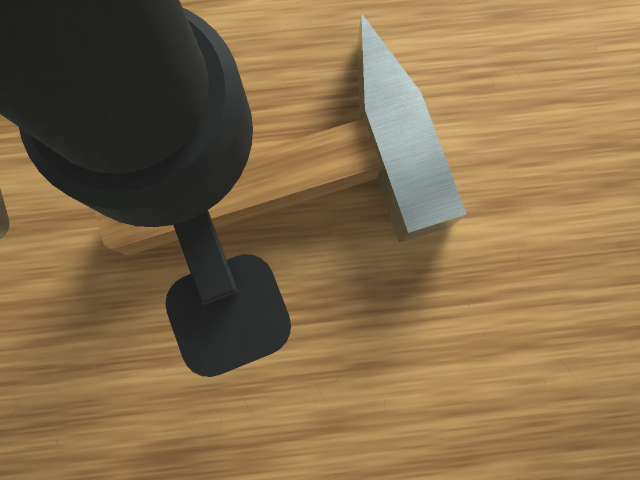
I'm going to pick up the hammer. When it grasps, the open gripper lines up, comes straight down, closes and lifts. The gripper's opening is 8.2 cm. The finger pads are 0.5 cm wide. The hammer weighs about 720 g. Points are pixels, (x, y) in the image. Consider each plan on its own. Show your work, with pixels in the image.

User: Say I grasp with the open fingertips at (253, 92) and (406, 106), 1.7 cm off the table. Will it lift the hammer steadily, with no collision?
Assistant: Way in: a finger hits the hammer at (411, 93).
Answer: No.

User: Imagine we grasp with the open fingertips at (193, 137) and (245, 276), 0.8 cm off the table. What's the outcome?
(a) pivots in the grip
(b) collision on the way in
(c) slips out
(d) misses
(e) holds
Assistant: Way in: clear.
The fingers overlap it by 1.5 cm from their tips.
Width at the pads: 2.6 cm
Once gripped, the pads press on it head-on.
Weight: about 720 g
Center of mass: (389, 149), 9.5 cm horizontally from the middle of where it's gripped
That's more twist than the pads can resist.
Answer: a
